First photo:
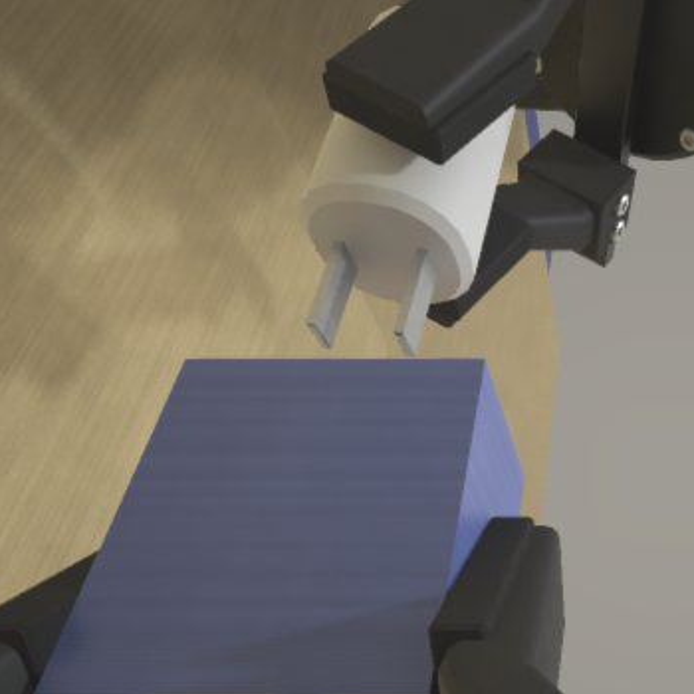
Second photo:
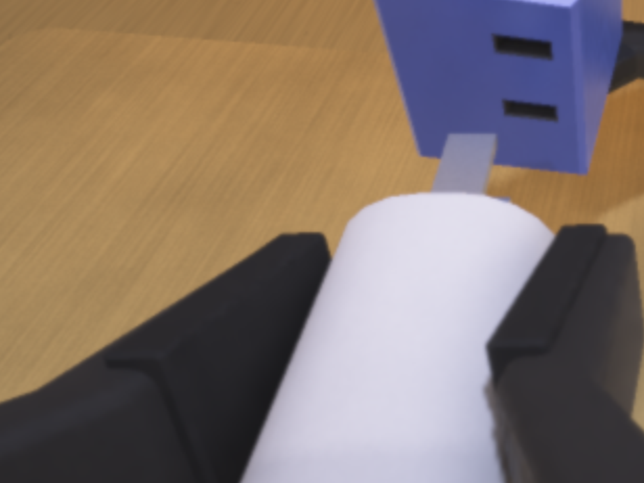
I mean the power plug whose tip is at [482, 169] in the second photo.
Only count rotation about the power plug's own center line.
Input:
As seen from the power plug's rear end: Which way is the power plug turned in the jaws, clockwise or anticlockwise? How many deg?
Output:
Clockwise, 6.9 deg
